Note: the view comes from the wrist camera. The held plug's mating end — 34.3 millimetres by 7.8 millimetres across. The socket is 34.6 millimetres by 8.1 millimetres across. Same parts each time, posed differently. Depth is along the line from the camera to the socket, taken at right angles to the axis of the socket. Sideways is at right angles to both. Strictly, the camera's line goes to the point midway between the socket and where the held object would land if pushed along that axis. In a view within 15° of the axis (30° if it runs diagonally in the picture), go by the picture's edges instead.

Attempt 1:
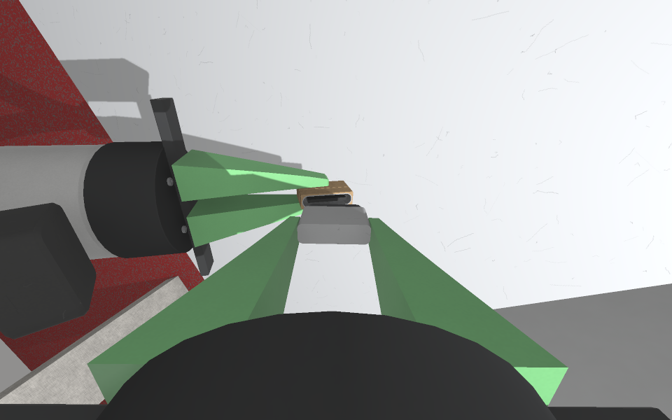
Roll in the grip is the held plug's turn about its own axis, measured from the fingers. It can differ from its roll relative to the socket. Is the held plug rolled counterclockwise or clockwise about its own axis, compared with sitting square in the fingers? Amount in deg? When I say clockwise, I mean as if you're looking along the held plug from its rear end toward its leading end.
0.0°
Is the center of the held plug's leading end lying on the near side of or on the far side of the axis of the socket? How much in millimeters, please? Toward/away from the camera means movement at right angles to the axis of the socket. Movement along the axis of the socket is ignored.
2.0 mm to the near side

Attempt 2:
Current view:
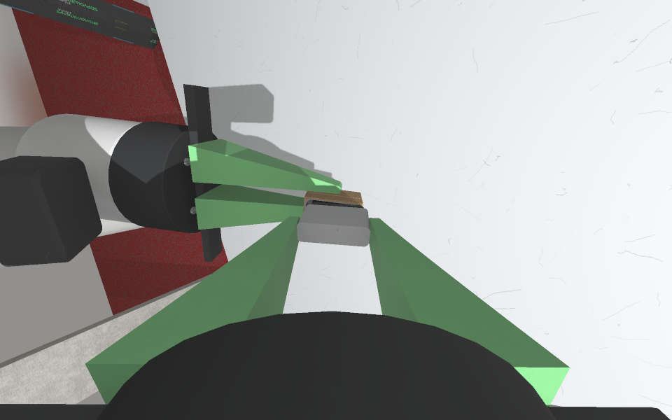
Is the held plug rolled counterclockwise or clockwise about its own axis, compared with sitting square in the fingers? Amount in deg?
1.5° clockwise

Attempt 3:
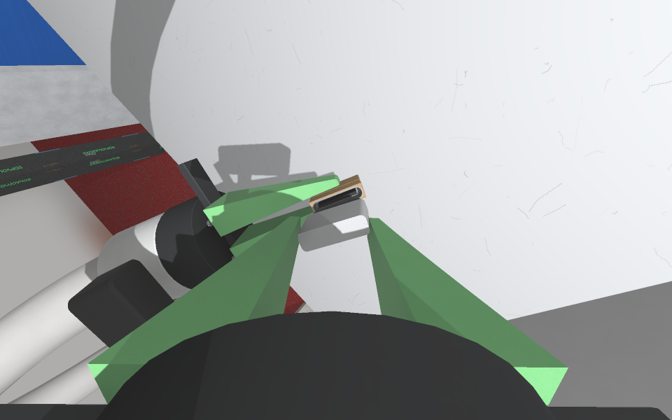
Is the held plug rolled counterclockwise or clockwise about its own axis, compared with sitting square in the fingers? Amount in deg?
21.5° counterclockwise
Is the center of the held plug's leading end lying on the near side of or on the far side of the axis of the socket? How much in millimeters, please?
2.6 mm to the far side

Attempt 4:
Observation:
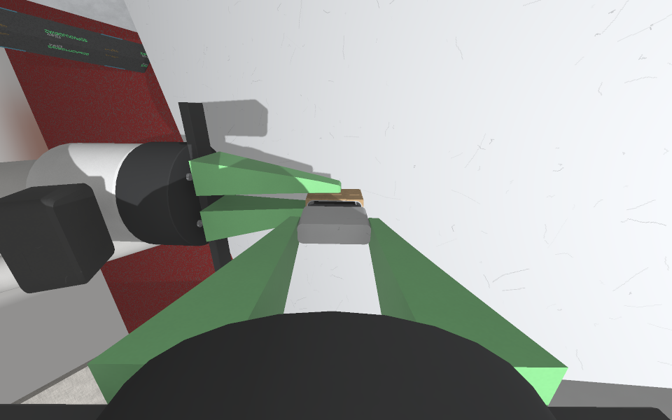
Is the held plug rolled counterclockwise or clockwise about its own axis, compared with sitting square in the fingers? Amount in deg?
0.0°
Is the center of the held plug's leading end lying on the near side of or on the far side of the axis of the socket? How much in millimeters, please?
0.1 mm to the far side

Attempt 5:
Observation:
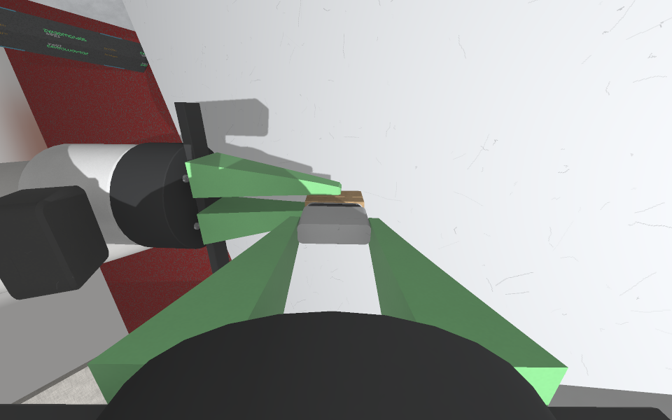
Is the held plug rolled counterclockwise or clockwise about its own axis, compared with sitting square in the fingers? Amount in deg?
0.0°
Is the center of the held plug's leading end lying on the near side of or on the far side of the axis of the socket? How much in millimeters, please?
0.0 mm

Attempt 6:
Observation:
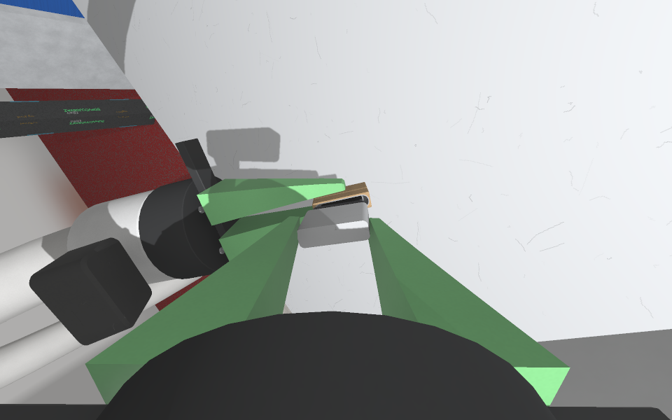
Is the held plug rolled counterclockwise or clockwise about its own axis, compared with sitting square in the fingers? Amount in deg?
12.8° counterclockwise
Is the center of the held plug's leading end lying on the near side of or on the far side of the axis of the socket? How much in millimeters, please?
0.6 mm to the far side

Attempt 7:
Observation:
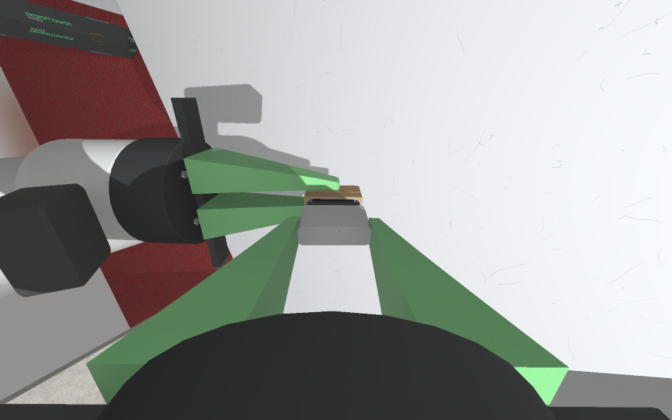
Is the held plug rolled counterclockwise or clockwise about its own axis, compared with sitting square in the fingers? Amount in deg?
0.1° clockwise
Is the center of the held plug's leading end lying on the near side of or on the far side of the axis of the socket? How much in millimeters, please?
0.1 mm to the near side

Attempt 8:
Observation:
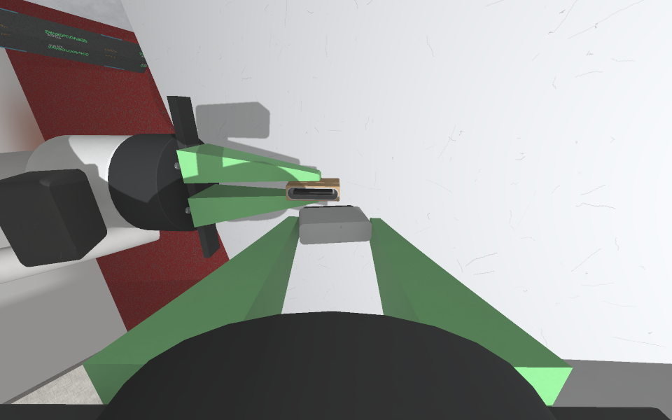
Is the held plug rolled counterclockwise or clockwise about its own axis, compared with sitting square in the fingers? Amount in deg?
0.2° counterclockwise
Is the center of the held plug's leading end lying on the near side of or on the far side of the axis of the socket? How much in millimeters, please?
3.4 mm to the far side
